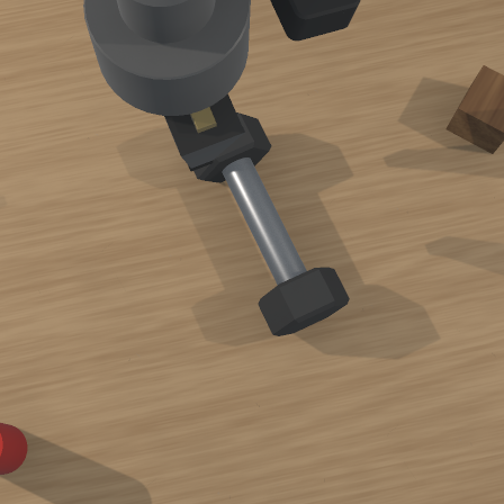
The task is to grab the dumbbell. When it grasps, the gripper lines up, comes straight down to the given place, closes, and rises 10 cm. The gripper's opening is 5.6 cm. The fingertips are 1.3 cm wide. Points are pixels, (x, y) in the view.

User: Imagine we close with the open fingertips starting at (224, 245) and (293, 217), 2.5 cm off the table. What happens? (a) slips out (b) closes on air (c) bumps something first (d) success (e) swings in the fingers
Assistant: d
